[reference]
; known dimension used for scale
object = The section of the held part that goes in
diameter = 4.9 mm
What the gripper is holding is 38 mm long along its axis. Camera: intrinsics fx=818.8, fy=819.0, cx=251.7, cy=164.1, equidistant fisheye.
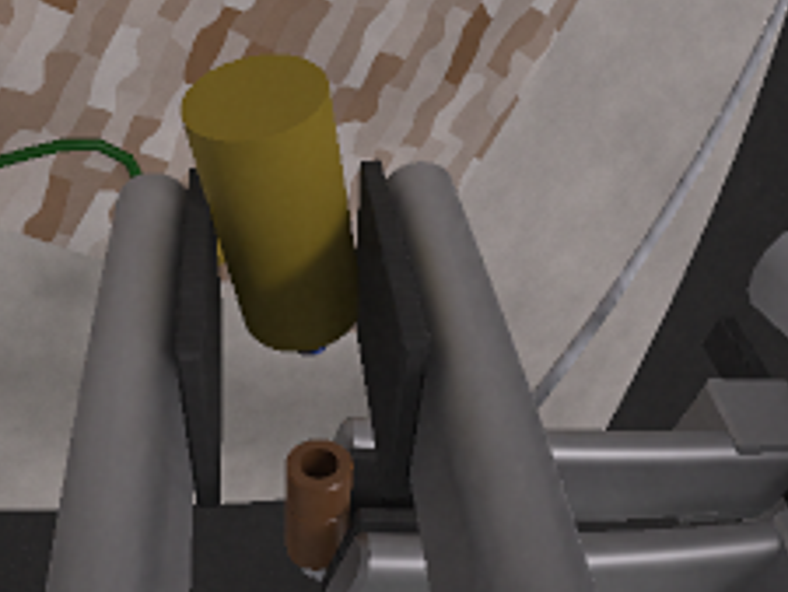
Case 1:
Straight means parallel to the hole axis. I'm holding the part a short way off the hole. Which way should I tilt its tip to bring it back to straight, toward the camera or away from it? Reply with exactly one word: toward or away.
toward

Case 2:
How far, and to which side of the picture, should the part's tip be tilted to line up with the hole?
8.4° to the left

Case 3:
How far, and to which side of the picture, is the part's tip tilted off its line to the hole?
8.4° to the right

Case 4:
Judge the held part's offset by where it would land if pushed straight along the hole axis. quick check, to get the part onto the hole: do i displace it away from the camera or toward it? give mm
toward the camera, 2.7 mm

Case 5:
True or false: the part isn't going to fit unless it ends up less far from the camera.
True

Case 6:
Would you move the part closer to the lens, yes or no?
Yes

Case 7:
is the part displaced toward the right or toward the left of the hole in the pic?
toward the left

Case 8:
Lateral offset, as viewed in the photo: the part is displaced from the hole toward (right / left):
Left

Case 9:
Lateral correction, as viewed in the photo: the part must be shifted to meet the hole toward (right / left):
Right
